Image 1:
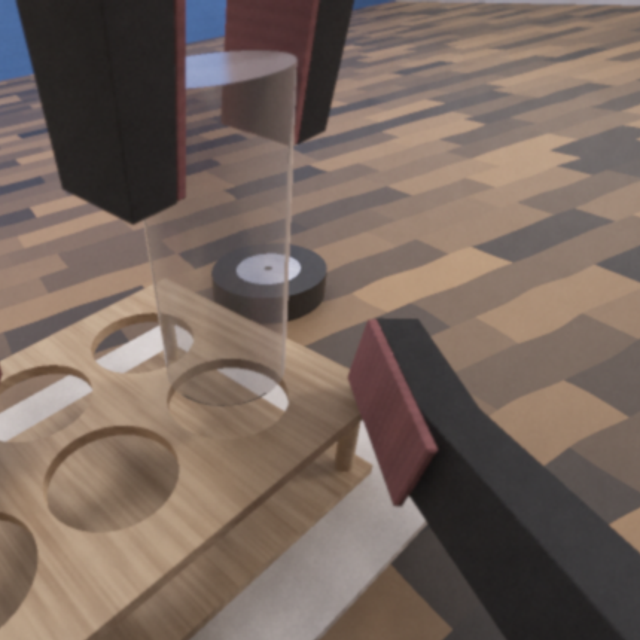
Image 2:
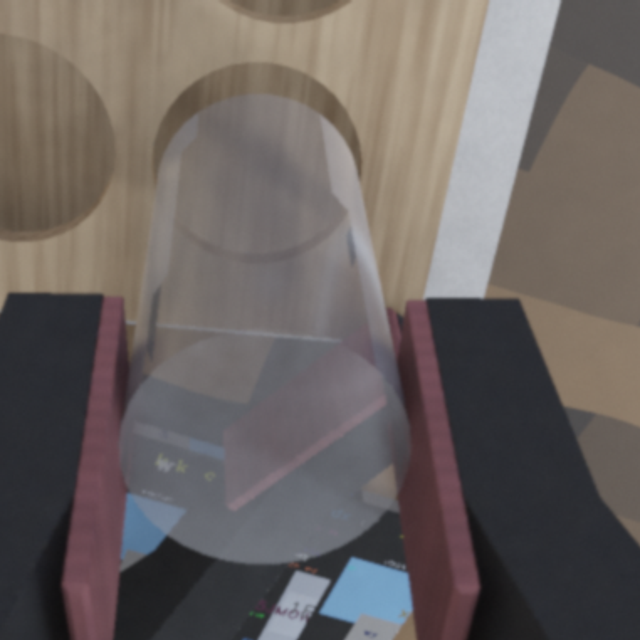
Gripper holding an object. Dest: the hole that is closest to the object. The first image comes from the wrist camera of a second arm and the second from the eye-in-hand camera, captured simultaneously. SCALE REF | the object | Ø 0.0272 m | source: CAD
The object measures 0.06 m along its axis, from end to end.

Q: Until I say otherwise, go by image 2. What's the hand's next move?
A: It's lined up and straight, so guide it straight in.
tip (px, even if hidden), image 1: (225, 369)
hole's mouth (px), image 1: (226, 395)
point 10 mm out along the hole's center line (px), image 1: (225, 362)
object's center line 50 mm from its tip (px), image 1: (211, 137)
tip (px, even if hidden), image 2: (257, 191)
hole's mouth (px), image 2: (256, 168)
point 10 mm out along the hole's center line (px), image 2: (257, 198)
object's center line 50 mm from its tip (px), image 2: (263, 396)
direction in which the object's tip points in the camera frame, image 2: [-0.02, -0.62, 0.79]
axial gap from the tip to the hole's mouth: 8.0 mm
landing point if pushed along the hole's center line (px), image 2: (256, 168)
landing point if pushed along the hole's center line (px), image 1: (226, 395)
